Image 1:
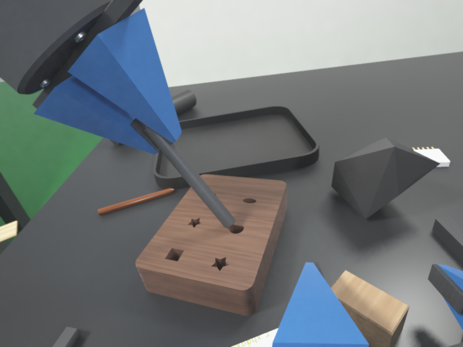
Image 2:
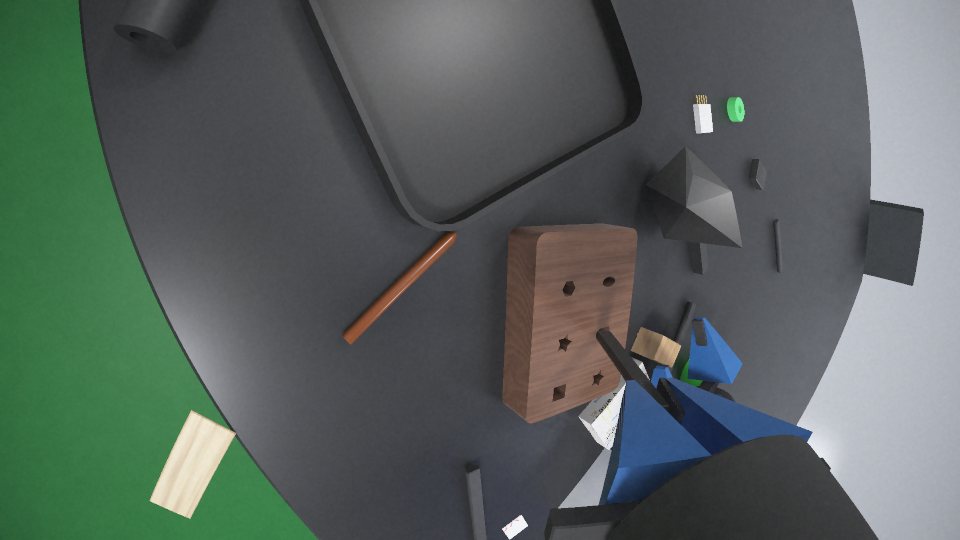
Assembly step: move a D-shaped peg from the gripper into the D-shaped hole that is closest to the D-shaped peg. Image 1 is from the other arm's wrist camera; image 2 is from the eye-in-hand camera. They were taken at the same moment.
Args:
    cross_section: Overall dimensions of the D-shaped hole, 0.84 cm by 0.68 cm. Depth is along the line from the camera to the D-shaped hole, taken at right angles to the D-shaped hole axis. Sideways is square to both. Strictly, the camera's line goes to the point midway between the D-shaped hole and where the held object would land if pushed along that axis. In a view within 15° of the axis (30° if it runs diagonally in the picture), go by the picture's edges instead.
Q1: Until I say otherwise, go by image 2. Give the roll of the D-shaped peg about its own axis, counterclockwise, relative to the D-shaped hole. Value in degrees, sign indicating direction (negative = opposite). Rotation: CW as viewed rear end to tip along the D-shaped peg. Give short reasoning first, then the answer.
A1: Across its tip, its midline runs from (596, 334) to (609, 334)
Matched to the D-shaped hole, that would run from (596, 334) to (609, 334)
So it's rolled about 0°
Answer: 0
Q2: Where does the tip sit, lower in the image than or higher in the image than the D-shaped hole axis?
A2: Lower
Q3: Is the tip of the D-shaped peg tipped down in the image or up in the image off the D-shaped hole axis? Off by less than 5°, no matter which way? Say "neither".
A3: Up
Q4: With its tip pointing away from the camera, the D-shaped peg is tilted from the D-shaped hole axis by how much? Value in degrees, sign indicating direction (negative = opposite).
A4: 27
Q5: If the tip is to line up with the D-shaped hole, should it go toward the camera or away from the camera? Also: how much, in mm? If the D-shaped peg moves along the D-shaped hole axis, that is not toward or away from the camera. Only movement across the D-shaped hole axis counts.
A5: 3.3 mm away
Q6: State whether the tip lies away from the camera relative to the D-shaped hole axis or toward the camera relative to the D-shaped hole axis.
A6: Toward
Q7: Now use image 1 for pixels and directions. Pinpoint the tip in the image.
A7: (230, 223)
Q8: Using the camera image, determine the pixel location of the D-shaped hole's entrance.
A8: (236, 228)
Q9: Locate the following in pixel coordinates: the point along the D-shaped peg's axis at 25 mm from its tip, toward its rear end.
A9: (203, 191)
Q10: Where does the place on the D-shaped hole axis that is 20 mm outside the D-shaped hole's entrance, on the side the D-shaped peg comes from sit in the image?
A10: (232, 200)
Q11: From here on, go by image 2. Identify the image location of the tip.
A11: (603, 334)
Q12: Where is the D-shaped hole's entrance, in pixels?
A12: (603, 332)
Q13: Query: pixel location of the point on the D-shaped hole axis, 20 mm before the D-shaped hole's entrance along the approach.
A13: (634, 345)
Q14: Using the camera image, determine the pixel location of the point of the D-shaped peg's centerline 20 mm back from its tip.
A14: (615, 351)
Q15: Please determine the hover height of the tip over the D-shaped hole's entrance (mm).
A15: 2.7
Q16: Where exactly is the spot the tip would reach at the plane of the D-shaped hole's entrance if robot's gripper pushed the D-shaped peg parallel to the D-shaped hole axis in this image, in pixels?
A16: (599, 332)
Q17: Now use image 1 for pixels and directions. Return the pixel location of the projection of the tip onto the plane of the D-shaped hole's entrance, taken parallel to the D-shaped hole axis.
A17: (230, 227)
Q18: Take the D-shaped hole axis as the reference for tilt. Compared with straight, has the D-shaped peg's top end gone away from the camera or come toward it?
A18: Away
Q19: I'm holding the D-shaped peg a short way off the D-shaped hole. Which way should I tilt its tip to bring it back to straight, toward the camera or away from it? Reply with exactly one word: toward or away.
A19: away
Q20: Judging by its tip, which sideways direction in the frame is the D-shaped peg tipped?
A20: Right
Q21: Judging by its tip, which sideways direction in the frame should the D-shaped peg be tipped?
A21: Left
